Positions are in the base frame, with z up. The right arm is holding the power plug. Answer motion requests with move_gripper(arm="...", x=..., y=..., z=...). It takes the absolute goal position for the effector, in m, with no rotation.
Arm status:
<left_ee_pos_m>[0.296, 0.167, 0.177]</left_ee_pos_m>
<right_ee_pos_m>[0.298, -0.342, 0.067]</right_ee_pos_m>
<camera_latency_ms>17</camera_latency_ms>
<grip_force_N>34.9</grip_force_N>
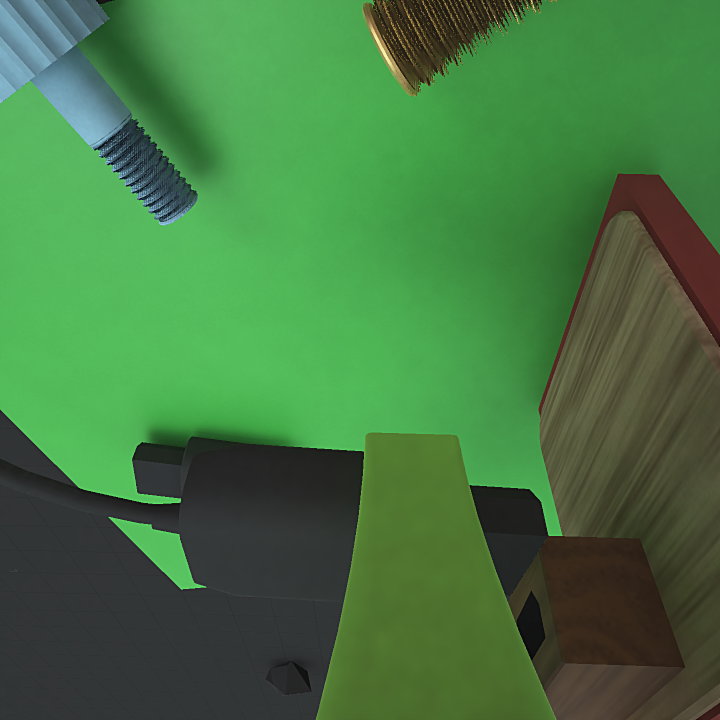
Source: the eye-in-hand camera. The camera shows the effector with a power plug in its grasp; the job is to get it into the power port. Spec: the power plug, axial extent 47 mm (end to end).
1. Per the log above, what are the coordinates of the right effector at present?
[0.298, -0.342, 0.067]
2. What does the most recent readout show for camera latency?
17 ms
